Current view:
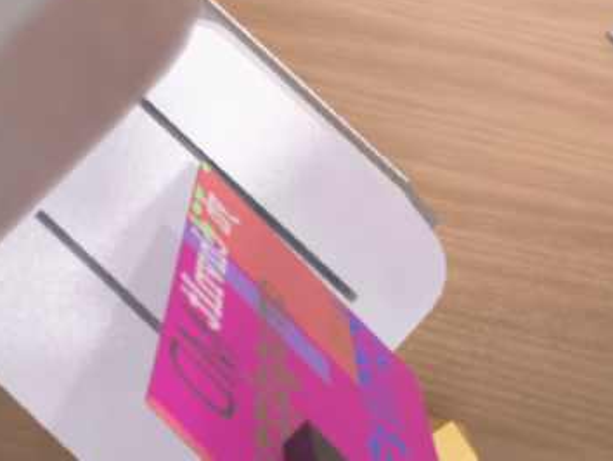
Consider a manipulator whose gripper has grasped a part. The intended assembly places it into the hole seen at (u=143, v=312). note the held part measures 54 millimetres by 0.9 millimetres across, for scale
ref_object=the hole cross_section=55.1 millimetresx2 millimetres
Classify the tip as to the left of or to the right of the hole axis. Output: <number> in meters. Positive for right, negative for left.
0.0304
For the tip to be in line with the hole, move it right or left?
Left
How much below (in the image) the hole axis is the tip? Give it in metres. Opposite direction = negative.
-0.0113
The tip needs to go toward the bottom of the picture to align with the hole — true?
Yes
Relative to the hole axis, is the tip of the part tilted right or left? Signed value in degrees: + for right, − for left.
1
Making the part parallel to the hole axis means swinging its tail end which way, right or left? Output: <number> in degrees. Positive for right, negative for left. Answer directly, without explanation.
1
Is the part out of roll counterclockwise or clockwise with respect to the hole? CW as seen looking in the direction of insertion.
Clockwise
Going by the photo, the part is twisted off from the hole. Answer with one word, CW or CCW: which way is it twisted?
CW
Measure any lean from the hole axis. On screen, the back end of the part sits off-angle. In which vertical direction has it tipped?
Down
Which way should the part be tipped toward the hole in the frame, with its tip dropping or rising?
dropping
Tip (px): x=307, y=269
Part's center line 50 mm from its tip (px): x=320, y=410
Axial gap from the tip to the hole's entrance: 0.0114 m
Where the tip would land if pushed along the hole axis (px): x=304, y=253
